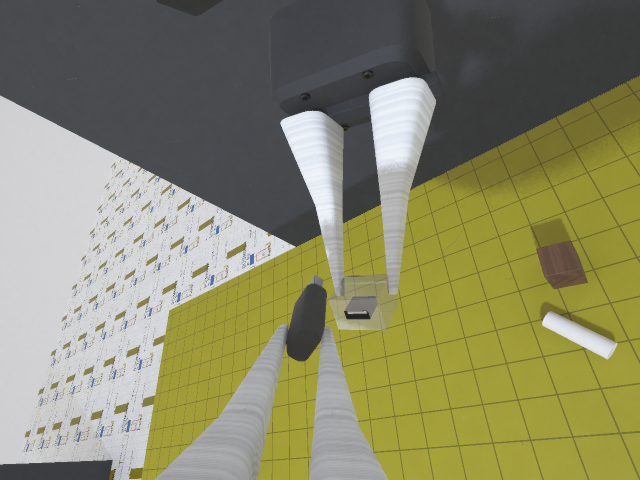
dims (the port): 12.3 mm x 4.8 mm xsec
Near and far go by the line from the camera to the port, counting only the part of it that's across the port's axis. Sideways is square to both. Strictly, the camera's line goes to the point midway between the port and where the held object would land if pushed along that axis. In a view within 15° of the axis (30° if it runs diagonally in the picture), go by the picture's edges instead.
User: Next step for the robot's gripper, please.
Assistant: Swing the held flash drive's back end 15° left and 17° farther from the camera, pivoting on its leading end. Twist it 41° clockwise, as seen from its back end. Move the held flash drive 24.1 mm right and 2.5 mm farther from the camera. Then slide it straight in.

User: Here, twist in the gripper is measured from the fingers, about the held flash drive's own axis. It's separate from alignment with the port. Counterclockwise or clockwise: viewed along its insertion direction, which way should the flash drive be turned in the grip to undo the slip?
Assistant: It should be turned counterclockwise in the grip.

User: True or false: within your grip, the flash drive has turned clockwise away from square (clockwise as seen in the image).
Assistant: True

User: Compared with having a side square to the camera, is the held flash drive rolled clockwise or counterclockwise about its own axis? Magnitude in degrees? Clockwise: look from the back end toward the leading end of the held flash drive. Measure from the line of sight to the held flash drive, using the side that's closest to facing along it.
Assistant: clockwise, 23°
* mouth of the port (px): [356, 315]
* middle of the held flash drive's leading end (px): [312, 286]
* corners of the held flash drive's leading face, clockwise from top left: [315, 274], [323, 279], [310, 298], [301, 294]
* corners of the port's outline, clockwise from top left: [343, 310], [367, 310], [370, 319], [346, 319]
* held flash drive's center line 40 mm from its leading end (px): [304, 338]
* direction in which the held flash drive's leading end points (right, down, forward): [0.05, -0.34, 0.94]
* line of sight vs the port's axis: 42°
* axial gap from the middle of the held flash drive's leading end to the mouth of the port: 4.0 mm
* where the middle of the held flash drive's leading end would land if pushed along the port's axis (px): [316, 282]
